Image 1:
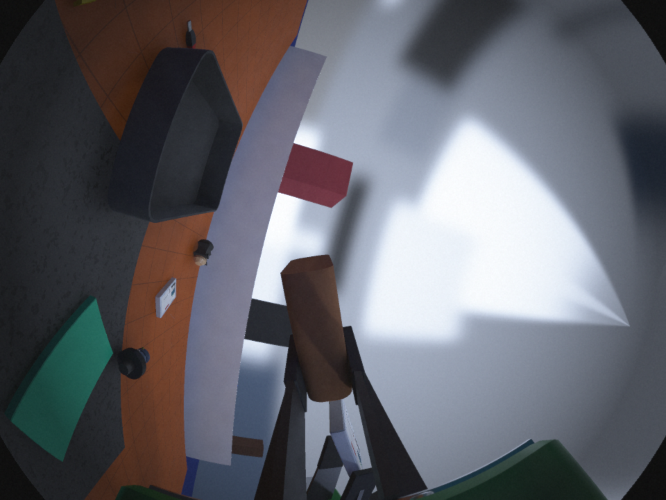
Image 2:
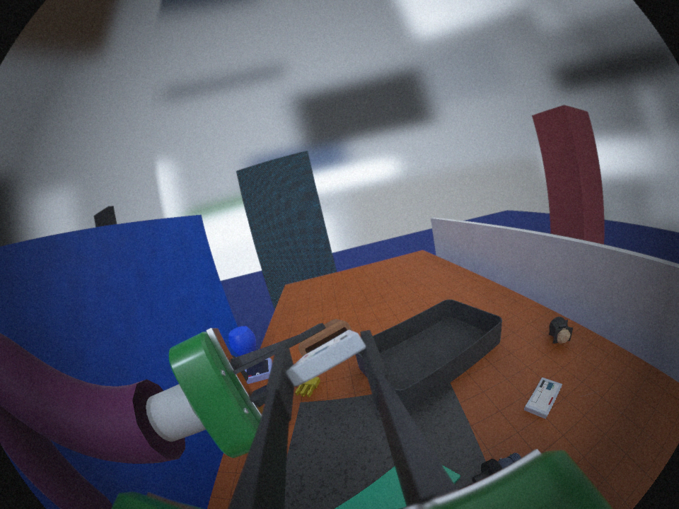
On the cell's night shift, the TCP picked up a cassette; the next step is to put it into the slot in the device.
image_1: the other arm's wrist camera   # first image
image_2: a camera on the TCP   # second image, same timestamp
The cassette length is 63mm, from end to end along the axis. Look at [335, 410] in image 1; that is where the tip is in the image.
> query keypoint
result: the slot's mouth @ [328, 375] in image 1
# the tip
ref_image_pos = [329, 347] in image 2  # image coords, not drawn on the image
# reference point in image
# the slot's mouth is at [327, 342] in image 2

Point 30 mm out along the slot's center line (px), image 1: [336, 413]
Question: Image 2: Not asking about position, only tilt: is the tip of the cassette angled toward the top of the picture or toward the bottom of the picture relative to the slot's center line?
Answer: Down
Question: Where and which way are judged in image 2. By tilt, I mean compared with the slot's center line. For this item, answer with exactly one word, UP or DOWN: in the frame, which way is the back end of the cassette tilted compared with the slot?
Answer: UP
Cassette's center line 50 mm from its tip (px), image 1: [353, 457]
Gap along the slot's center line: 27.0 mm
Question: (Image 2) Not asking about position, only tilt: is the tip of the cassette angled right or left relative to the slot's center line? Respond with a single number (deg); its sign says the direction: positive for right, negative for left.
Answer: 5.7
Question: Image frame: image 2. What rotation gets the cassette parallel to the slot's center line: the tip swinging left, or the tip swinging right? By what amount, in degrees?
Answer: Left, 5.7°
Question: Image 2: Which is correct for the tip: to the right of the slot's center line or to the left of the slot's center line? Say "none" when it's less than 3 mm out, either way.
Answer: none
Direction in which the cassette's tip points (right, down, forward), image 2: [-0.01, 0.29, 0.96]
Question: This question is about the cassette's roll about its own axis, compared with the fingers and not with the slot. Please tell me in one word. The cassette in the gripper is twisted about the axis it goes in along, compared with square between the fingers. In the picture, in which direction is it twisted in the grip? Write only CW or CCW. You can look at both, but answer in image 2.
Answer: CCW
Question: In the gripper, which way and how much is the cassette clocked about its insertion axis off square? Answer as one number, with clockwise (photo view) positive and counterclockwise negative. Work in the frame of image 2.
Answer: -22.5°
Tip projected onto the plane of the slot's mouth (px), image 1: [328, 375]
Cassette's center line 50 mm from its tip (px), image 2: [326, 357]
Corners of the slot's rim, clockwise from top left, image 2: [304, 348], [345, 326], [351, 336], [310, 358]
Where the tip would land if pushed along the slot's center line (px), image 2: [327, 343]
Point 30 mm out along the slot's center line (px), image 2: [330, 348]
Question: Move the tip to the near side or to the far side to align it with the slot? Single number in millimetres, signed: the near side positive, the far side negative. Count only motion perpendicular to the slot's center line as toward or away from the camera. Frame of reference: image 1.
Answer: -0.3
